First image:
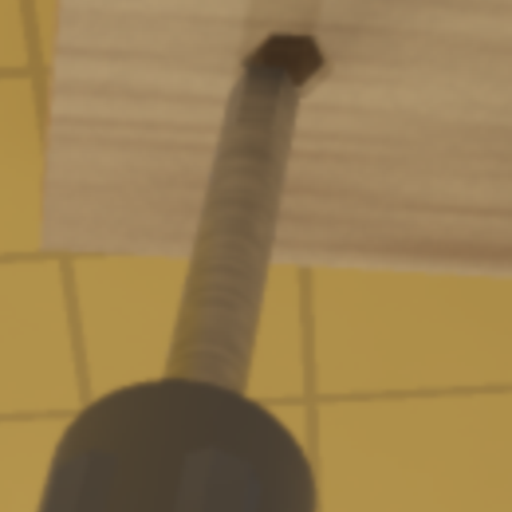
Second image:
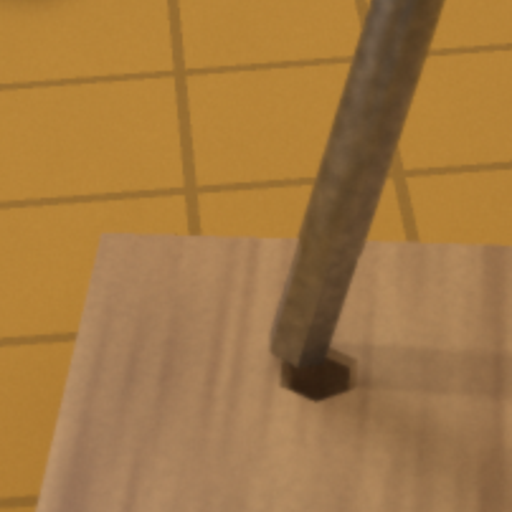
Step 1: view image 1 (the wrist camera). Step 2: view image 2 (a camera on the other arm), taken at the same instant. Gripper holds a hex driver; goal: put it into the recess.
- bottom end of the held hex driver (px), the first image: [265, 92]
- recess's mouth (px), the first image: [288, 65]
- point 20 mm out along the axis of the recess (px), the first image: [300, 272]
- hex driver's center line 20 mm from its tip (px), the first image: [237, 226]
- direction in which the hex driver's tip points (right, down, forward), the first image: [0.14, -0.58, 0.80]
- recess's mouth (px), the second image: [318, 372]
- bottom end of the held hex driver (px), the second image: [295, 351]
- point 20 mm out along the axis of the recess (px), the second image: [313, 162]
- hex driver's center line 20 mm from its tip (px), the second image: [367, 128]
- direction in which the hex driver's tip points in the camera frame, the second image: [-0.21, 0.83, 0.52]
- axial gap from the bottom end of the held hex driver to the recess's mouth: 1 mm
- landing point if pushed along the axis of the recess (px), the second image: [295, 359]
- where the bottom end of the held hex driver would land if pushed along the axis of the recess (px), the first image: [264, 84]
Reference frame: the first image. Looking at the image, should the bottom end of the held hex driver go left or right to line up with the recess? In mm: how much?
2 mm right
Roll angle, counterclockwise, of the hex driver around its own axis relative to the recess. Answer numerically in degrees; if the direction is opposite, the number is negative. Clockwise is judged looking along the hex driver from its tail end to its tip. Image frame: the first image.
+4.5
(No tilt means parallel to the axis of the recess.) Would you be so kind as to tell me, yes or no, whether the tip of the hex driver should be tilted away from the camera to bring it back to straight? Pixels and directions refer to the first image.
No
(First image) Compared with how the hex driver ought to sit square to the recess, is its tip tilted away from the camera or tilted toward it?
Away from the camera
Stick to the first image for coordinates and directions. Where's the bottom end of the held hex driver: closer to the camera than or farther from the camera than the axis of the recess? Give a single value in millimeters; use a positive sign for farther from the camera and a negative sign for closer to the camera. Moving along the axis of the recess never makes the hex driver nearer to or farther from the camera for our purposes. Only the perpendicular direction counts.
+2
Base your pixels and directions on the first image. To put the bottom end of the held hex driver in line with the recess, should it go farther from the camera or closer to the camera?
closer
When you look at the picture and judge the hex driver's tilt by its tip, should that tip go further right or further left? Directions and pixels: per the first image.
The tip should go further left.
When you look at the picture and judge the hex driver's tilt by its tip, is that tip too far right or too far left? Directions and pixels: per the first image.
The tip is too far right.
